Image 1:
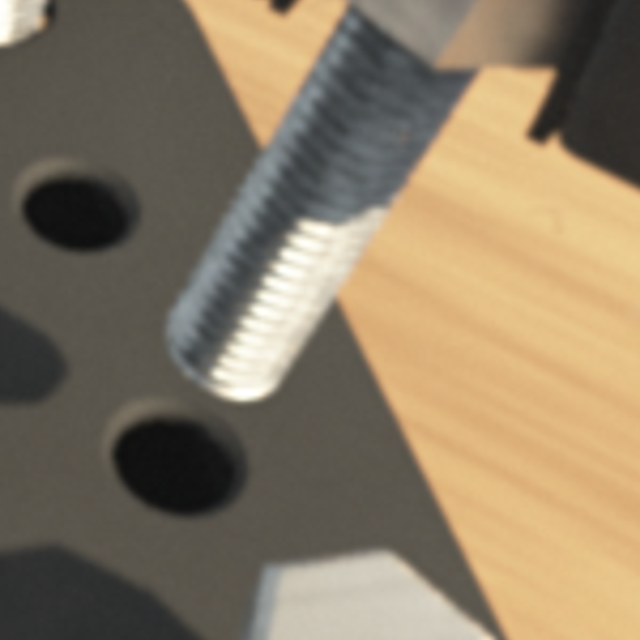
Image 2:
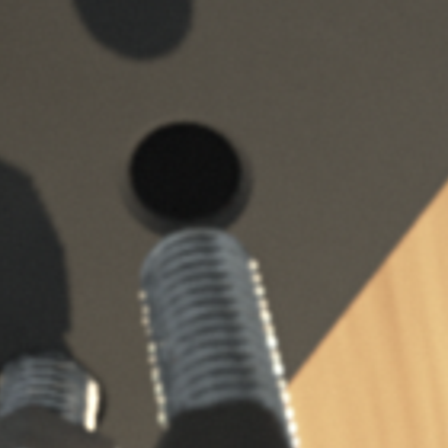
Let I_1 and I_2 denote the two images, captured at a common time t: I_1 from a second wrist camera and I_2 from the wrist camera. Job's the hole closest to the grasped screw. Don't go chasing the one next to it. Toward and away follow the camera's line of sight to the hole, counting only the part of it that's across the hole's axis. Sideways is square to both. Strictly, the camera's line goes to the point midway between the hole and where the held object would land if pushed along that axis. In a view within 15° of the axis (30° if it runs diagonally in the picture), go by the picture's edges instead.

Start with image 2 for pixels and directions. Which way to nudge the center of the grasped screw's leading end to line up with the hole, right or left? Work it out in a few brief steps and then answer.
Tip at [196, 273], hole at [185, 180]
Gap along the axis ≈ 11.6 mm
Pushed straight in, it lands at [197, 183]
Its miss has a component of 11.6 px right
Scale that way ≈ 13.66 px/mm
Offset = 11.6 / 13.66 = 0.8 mm
=> left
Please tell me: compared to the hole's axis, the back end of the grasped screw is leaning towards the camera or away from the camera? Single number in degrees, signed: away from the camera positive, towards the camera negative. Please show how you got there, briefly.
Tip at [196, 273]
10 mm back along its center line: [217, 373]
If it were straight, that would be at [195, 363]
The difference has a component of 11.4 px away from the camera
At about 12.91 px/mm, that's 11.4 / 12.91 = 0.9 mm
Its back end leans asin(0.9 / 10) = 5° that way, so its tip points towards the camera
=> +5
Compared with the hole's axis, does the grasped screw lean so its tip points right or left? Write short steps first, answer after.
Tip at [196, 273]
10 mm back along its center line: [217, 373]
If it were straight, that would be at [195, 363]
The difference has a component of 21.5 px right
At about 15.75 px/mm, that's 21.5 / 15.75 = 1.4 mm
Its back end leans asin(1.4 / 10) = 8° that way, so its tip points left
=> left
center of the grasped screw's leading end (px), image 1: [221, 351]
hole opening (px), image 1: [175, 456]
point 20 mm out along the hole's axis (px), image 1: [239, 272]
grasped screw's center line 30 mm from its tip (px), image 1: [428, 11]
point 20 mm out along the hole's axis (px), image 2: [182, 344]
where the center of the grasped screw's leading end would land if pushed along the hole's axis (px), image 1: [185, 452]
